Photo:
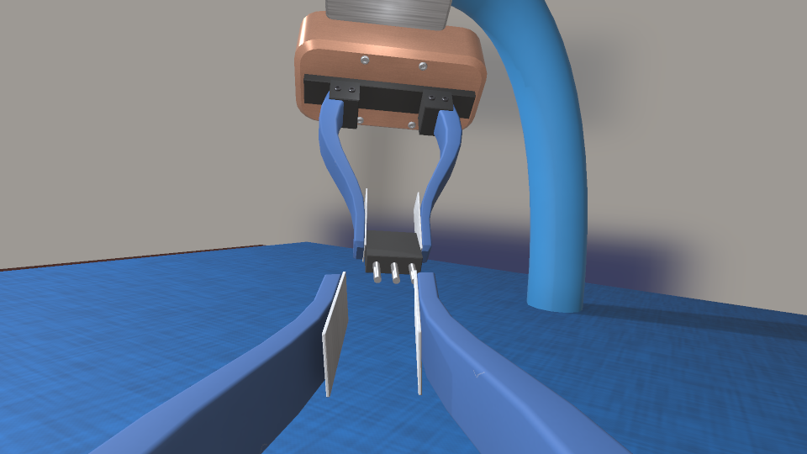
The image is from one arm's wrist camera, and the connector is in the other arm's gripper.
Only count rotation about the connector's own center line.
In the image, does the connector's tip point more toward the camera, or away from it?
toward
